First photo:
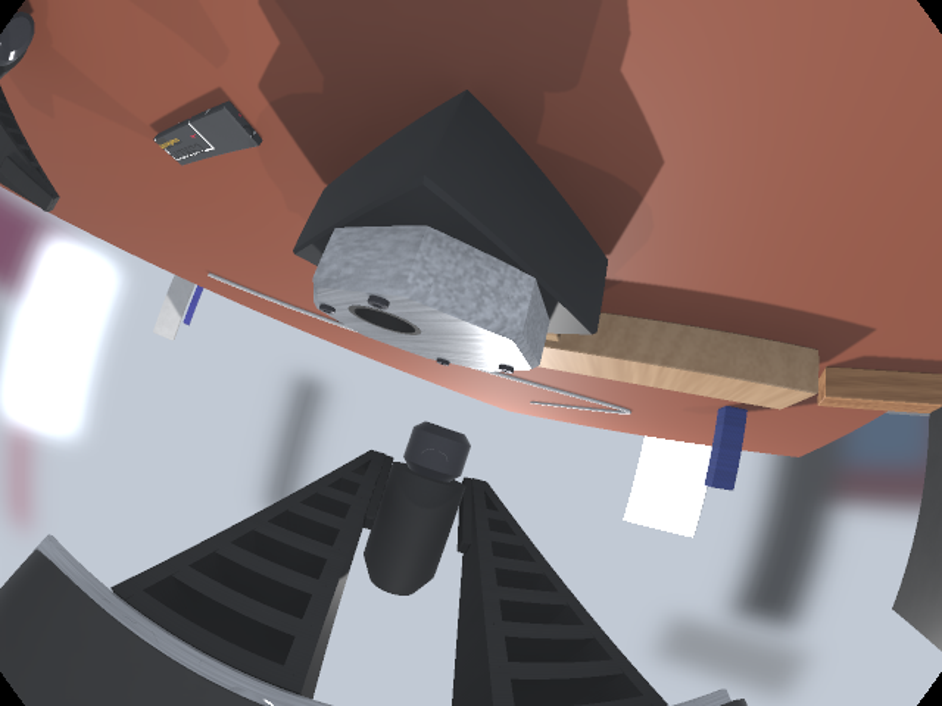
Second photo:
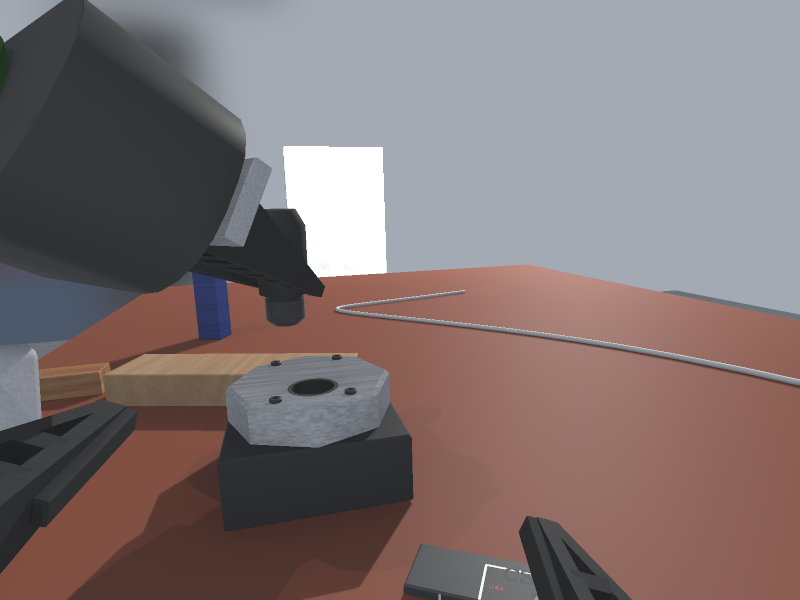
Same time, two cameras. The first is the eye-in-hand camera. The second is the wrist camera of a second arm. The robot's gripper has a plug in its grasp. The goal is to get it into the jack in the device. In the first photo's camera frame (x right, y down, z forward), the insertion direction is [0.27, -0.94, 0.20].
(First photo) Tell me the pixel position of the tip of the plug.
[445, 428]
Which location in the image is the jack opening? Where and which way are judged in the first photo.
[384, 321]
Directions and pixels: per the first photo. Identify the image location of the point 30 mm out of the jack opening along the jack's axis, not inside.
[350, 430]
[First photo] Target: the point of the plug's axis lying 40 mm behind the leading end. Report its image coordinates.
[401, 556]
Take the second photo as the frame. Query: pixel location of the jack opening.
[313, 386]
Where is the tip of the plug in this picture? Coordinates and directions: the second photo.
[286, 322]
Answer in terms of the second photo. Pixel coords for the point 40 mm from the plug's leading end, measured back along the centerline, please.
[280, 232]
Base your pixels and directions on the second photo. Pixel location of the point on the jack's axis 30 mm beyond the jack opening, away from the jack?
[308, 315]
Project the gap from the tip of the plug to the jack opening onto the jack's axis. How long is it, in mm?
22.5 mm
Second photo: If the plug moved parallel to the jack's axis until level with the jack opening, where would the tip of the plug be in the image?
[289, 371]
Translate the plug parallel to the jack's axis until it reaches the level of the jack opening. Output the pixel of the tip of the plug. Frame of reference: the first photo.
[466, 352]
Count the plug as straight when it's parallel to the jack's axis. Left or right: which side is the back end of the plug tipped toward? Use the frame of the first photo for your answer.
Left
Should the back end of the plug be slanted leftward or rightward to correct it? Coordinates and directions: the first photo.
It should be slanted rightward.
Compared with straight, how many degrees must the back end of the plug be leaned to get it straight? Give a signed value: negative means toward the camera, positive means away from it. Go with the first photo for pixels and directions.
+2°
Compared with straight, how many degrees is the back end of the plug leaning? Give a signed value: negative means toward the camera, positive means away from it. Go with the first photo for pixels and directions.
-2°
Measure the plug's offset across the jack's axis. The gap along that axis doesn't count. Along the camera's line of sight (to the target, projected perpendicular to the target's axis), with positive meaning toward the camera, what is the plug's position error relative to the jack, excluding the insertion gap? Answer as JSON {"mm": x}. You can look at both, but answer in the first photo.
{"mm": -7.3}
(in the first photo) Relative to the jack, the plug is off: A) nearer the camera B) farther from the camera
B
